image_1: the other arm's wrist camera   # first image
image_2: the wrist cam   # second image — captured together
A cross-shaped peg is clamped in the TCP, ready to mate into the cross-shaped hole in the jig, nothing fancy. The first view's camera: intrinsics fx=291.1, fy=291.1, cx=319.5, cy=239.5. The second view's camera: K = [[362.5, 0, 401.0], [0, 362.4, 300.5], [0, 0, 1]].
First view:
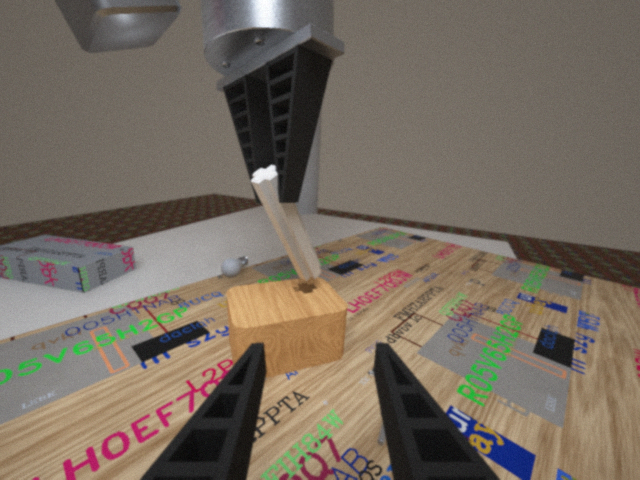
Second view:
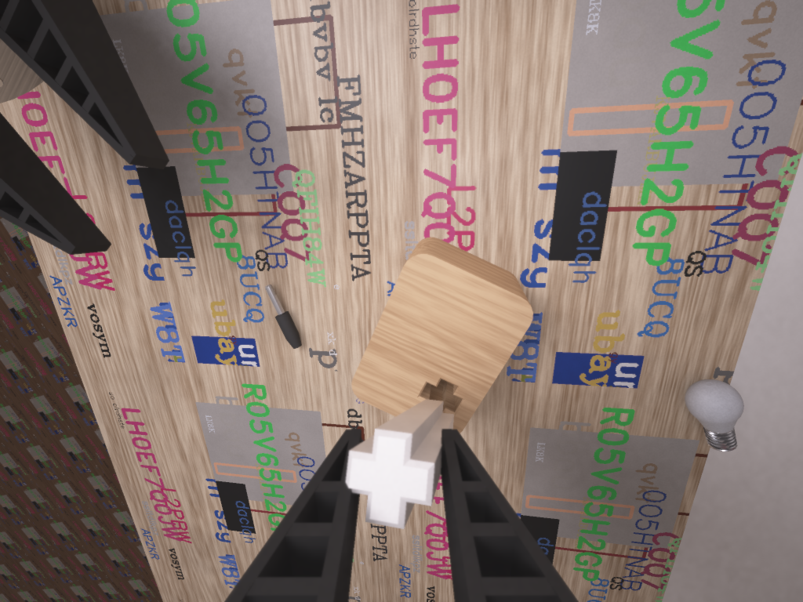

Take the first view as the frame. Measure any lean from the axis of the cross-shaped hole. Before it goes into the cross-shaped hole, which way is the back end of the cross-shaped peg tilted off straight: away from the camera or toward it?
The back end is tilted 24° toward the camera.

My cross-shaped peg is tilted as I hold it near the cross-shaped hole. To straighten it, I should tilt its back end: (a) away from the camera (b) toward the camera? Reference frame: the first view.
a

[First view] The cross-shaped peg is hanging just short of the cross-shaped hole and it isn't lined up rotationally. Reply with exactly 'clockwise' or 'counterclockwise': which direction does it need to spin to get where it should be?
clockwise

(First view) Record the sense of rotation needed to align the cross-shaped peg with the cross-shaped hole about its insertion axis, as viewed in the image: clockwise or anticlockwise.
clockwise

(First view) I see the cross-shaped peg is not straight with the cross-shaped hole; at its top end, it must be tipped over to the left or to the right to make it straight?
It must be tipped to the right.
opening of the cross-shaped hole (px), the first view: (305, 287)
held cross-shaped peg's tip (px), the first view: (310, 272)
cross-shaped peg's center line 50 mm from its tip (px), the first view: (288, 223)
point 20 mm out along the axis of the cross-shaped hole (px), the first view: (306, 263)
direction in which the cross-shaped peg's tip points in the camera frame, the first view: [0.28, 0.72, 0.64]
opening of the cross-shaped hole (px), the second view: (440, 398)
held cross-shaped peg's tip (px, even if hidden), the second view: (433, 420)
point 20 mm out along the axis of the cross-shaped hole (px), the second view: (438, 427)
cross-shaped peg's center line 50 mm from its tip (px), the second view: (416, 442)
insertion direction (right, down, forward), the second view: [0.15, -0.33, 0.93]
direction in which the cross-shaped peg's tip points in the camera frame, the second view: [0.18, 0.19, 0.96]
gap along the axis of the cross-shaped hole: 0.013 m
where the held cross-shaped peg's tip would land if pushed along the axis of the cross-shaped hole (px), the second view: (435, 403)
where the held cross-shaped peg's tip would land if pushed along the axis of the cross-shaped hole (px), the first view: (310, 287)

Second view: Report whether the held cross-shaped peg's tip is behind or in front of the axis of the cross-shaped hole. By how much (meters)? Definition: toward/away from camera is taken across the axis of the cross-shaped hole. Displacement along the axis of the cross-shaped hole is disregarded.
behind, 0.003 m

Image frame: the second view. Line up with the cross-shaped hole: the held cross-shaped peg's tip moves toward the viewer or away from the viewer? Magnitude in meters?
toward, 0.003 m

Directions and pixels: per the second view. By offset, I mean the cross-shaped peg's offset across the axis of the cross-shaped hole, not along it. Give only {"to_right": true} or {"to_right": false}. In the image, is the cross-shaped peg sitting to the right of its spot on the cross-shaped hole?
{"to_right": false}

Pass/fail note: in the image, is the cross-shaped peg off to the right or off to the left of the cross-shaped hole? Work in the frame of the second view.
Off to the left
